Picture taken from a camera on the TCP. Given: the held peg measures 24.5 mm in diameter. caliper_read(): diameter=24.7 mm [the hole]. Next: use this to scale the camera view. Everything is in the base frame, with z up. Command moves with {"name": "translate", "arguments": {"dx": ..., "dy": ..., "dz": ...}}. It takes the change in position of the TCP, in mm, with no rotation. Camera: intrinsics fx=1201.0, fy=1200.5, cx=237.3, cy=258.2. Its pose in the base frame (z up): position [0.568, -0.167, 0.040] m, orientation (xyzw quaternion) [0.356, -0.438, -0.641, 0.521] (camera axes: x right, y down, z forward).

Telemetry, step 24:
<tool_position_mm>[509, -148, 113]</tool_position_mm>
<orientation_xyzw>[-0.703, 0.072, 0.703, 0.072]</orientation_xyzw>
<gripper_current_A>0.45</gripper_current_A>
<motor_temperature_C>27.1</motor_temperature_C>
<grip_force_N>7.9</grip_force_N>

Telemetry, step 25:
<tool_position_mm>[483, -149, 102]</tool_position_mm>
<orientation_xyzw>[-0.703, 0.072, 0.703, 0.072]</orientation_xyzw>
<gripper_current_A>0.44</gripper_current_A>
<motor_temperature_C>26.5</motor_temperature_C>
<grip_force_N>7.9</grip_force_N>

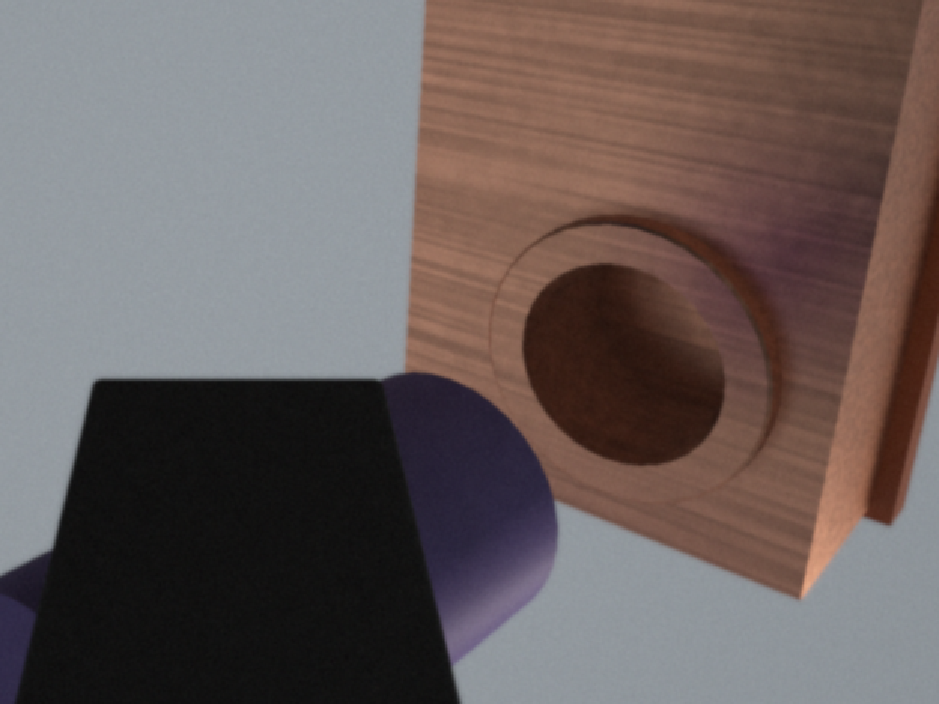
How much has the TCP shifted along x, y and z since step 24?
[-26, -1, -11]
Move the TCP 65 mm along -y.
{"name": "translate", "arguments": {"dx": 0, "dy": -65, "dz": 0}}
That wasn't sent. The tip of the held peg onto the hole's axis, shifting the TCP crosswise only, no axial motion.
{"name": "translate", "arguments": {"dx": 0, "dy": 0, "dz": 0}}
